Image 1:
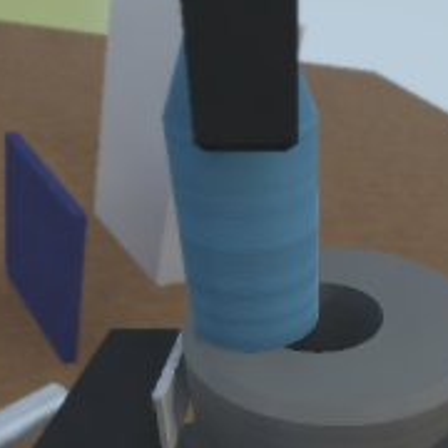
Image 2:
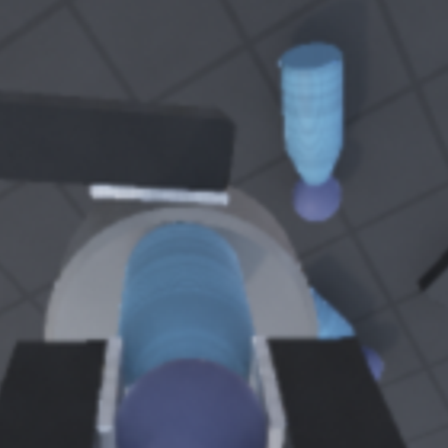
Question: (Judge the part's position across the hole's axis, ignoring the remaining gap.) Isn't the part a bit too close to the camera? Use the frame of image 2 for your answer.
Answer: Yes

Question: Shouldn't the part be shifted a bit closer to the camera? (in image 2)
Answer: No

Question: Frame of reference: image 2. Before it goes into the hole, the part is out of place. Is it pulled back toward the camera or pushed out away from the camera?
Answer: Pulled back
